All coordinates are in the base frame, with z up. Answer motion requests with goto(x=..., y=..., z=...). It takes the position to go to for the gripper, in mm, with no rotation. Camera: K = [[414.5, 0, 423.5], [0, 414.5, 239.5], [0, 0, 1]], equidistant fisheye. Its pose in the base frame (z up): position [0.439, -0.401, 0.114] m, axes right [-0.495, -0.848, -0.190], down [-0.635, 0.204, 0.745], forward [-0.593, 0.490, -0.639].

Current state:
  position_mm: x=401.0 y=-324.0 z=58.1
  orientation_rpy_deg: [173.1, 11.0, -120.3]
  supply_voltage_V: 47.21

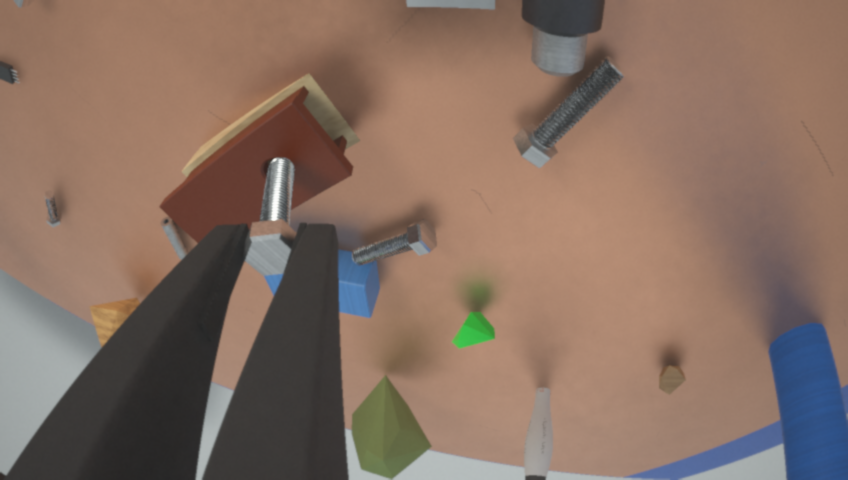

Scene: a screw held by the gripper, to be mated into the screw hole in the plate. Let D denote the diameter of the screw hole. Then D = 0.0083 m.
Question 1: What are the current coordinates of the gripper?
x=401.0 y=-324.0 z=58.1

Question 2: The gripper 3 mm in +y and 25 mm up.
goto(x=401.0, y=-321.0, z=83.1)
